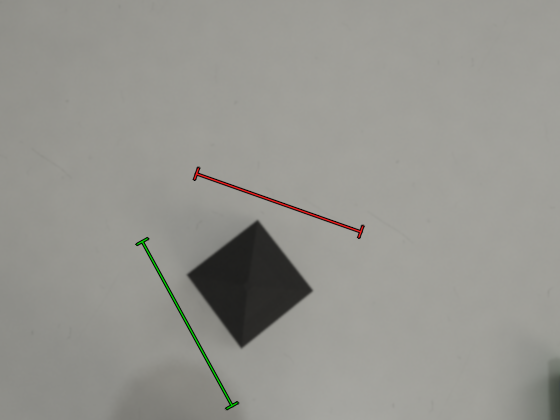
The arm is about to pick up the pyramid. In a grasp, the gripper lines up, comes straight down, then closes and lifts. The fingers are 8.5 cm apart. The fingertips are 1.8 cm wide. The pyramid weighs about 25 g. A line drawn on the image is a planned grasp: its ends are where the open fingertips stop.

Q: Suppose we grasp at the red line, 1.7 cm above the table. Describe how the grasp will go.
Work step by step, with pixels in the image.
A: Open fingertips: [196, 173] and [360, 231]
Way in: clear.
Between the pads: nothing. They close 1.5 cm to the side of it.
Answer: The fingers miss it, and close on air.
